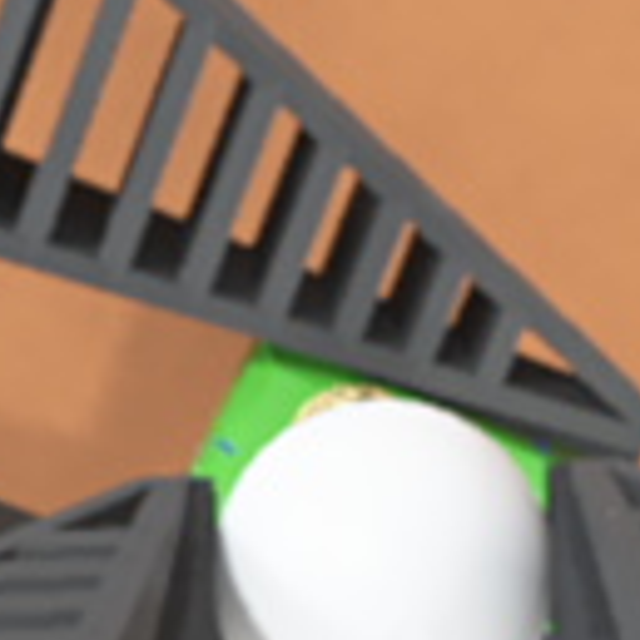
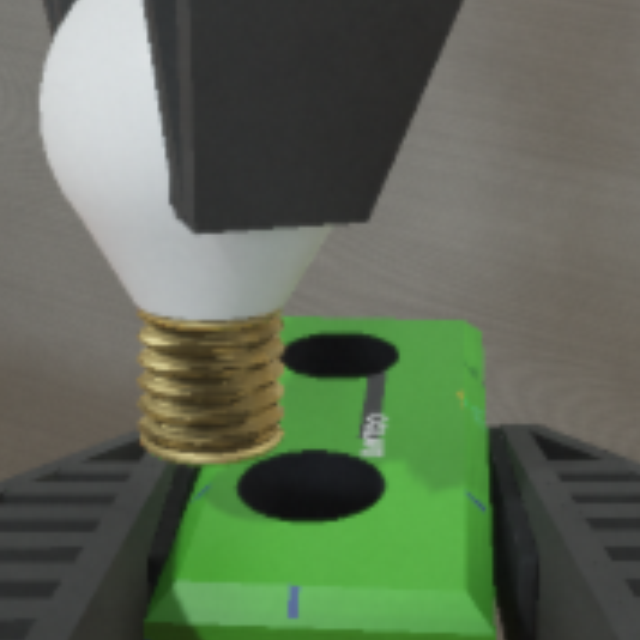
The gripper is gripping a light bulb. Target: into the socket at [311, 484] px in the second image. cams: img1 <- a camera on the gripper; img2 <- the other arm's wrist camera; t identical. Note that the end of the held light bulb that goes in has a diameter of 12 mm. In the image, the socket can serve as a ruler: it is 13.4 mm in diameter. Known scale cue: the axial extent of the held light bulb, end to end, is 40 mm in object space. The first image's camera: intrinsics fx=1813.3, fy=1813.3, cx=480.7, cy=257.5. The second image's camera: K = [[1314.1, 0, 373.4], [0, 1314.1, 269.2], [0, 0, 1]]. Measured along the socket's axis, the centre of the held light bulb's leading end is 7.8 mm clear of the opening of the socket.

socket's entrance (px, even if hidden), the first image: (388, 520)
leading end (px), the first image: (352, 445)
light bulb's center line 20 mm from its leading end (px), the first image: (374, 534)
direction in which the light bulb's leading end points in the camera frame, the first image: [-0.16, -0.26, 0.95]
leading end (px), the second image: (211, 441)
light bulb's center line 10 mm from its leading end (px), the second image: (211, 324)
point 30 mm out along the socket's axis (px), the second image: (306, 157)
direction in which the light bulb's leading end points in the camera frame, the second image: [-0.02, 0.97, 0.23]
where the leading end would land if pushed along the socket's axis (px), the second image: (215, 524)
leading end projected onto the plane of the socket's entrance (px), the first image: (352, 420)
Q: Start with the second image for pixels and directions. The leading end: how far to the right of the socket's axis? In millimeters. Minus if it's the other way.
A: -8.4
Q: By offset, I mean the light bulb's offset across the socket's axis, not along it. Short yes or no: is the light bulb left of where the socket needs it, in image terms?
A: Yes
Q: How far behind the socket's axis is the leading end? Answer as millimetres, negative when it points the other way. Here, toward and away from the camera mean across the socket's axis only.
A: -6.1
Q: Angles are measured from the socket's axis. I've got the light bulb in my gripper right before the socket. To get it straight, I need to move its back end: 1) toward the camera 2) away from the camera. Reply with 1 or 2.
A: 1
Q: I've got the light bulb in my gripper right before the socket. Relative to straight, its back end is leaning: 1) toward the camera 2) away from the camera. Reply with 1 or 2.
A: 2
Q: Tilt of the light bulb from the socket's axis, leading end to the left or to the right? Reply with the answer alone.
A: left
